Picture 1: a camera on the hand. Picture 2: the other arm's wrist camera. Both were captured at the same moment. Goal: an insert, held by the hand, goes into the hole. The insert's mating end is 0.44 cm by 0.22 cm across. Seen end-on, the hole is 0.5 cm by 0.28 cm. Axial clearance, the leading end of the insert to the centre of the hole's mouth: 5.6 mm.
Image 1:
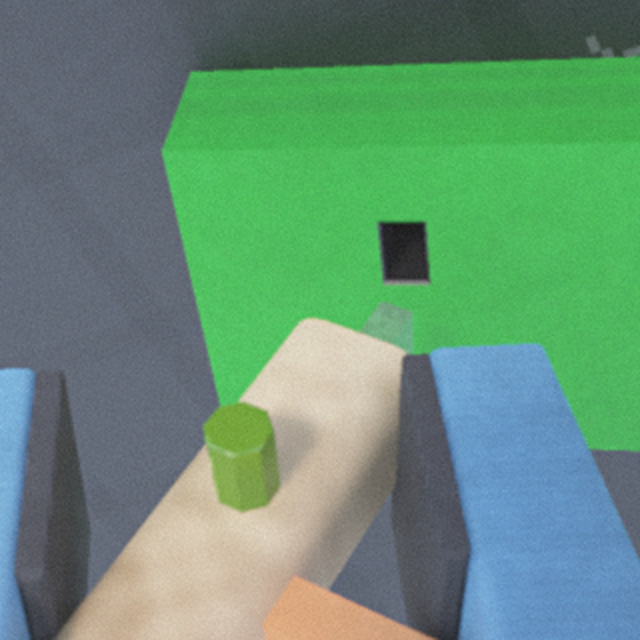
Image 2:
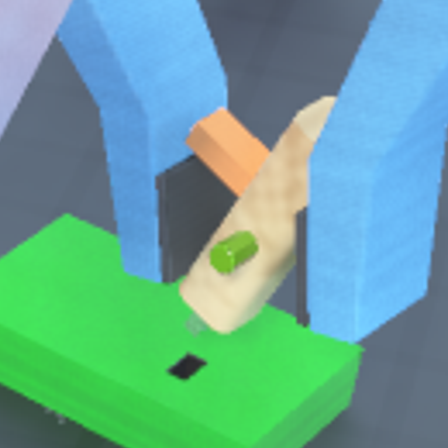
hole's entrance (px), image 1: [404, 253]
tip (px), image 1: [398, 330]
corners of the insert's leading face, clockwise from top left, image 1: [382, 300], [414, 311], [414, 360], [383, 349]
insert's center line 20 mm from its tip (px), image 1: [230, 568]
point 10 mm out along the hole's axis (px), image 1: [389, 362]
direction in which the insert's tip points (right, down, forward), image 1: [0.53, -0.64, 0.55]
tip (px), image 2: [200, 324]
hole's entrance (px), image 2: [186, 366]
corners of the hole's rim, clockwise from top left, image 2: [166, 371], [188, 353], [207, 362], [184, 380]
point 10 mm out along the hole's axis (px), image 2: [198, 300]
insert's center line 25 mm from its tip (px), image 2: [300, 186]
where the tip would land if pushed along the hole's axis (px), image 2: [193, 361]
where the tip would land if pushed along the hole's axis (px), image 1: [406, 271]

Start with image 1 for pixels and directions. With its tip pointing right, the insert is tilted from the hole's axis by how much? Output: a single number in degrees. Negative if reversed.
21

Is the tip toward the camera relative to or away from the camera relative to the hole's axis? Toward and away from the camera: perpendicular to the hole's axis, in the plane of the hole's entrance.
away

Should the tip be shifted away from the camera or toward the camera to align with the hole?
toward

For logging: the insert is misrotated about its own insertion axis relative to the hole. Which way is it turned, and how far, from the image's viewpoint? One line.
clockwise 4 degrees

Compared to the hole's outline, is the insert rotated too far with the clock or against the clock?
with

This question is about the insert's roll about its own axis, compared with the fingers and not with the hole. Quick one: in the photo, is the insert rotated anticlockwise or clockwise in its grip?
It's rotated anticlockwise in its grip.

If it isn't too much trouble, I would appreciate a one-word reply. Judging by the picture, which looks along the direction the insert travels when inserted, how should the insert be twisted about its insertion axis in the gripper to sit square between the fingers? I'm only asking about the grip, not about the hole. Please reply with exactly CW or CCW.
CW

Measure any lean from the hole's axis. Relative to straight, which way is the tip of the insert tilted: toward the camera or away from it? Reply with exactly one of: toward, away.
toward

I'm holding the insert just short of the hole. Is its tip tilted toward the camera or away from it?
Toward the camera.

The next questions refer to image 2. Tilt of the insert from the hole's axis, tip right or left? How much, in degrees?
left, 19 degrees
